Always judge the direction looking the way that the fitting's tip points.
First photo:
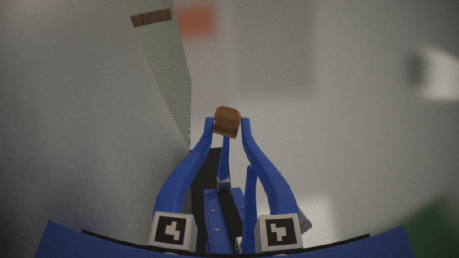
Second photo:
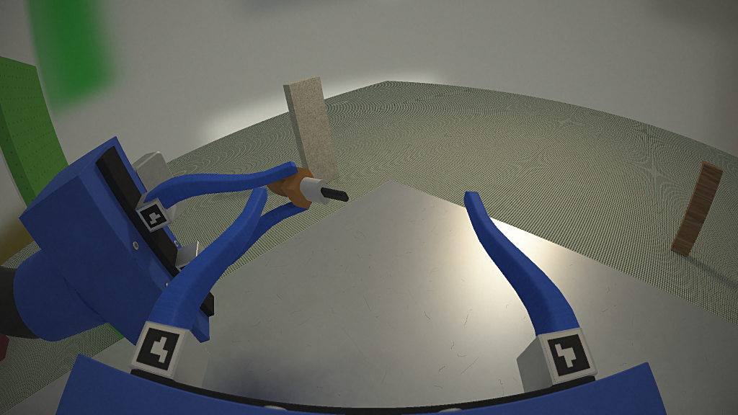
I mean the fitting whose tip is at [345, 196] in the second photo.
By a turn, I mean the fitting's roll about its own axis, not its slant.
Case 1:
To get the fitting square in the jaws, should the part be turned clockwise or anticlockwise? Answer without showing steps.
Anticlockwise
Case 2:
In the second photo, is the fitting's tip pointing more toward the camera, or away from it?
Toward
